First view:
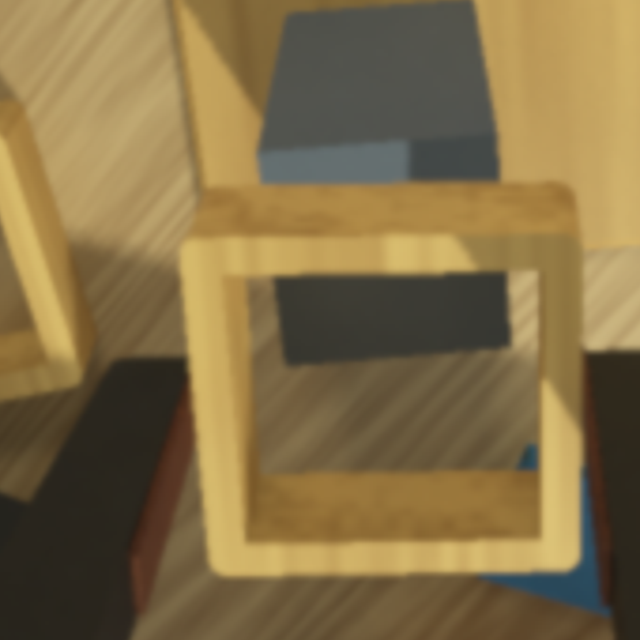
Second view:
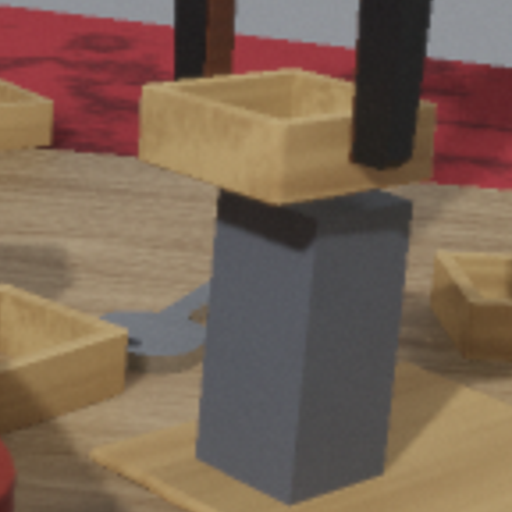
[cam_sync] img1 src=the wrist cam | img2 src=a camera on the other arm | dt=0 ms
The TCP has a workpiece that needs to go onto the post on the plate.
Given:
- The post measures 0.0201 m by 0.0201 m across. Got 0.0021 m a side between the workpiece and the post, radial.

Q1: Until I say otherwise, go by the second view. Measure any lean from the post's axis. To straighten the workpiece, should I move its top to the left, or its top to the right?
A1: Top to the right
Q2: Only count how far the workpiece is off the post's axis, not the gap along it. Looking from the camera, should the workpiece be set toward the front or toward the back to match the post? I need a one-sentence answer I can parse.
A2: It should be set toward the back.
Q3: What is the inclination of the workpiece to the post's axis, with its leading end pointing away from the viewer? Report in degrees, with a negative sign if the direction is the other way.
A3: -2
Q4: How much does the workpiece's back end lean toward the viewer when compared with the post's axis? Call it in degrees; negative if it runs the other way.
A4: -2
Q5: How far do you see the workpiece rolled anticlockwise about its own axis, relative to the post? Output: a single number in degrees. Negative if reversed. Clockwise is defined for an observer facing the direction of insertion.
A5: -3
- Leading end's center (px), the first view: (394, 349)
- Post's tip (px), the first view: (388, 253)
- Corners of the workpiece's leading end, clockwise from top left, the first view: (199, 184), (576, 179), (572, 498), (228, 503)
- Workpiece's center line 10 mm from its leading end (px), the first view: (389, 407)
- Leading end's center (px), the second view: (284, 170)
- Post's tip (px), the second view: (316, 192)
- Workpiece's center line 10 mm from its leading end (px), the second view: (288, 101)
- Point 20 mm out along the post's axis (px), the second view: (329, 58)
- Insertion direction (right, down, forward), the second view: [-0.09, 0.97, 0.22]
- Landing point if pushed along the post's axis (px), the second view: (281, 198)
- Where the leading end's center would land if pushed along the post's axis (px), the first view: (394, 327)
